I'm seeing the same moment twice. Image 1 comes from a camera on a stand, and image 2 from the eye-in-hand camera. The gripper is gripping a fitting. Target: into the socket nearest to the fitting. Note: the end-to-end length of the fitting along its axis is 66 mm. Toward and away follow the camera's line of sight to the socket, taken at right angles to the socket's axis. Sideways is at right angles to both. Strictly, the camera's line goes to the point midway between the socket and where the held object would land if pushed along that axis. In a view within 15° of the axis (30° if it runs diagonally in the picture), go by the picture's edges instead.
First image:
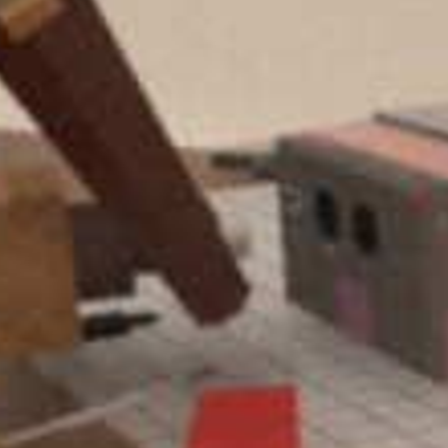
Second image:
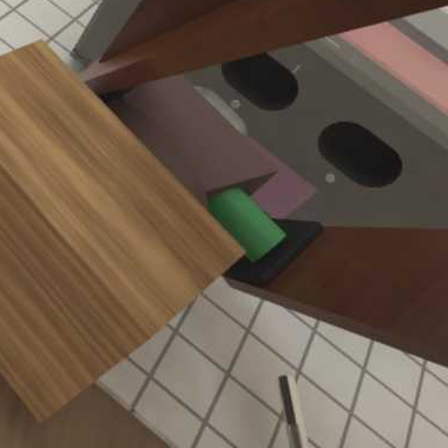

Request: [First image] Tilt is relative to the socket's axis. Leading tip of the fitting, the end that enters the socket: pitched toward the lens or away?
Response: Toward the lens

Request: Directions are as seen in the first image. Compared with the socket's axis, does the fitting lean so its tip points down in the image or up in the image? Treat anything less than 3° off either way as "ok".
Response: ok

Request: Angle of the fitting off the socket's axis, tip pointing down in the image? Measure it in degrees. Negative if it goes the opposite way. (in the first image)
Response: 1

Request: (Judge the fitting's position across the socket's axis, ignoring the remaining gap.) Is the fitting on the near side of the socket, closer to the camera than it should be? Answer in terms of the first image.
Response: No

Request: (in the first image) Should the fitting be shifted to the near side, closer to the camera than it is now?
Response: Yes

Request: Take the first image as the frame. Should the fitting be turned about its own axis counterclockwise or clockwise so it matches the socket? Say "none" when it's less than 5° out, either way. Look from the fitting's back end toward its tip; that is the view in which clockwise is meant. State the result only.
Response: none

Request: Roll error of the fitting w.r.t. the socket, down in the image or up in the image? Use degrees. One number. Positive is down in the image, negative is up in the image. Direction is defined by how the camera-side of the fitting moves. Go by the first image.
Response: 0

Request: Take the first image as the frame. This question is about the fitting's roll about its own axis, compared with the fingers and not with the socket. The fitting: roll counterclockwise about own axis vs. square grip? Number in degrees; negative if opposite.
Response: 20
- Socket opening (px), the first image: [327, 214]
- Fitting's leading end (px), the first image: [246, 233]
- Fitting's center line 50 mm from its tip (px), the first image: [35, 258]
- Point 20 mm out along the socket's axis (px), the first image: [246, 225]
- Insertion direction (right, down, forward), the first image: [0.96, -0.16, 0.24]
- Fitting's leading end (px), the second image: [213, 120]
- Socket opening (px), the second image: [258, 78]
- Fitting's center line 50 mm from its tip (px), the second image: [56, 222]
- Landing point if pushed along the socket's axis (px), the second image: [246, 80]
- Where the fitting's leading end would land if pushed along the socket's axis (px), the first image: [325, 222]

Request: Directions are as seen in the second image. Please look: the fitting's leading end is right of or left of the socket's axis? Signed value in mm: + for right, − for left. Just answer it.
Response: -1.8
